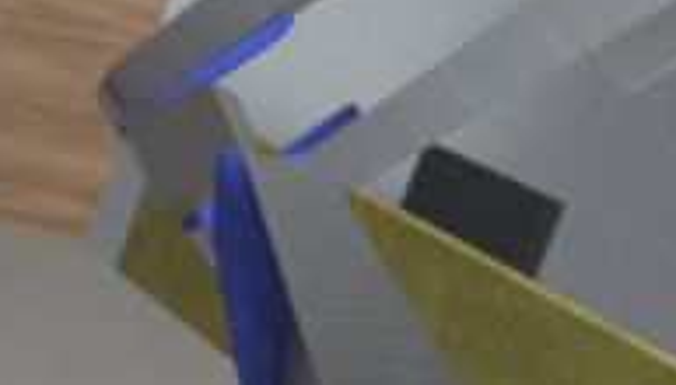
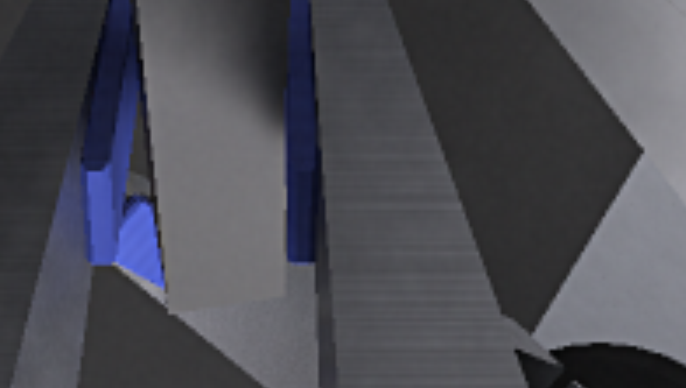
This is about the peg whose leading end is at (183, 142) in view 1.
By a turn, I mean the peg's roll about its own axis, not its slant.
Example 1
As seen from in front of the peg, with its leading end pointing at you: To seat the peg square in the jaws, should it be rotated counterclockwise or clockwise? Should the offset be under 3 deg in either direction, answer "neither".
counterclockwise
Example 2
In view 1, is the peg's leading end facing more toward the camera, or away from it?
toward
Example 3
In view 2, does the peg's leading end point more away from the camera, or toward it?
away
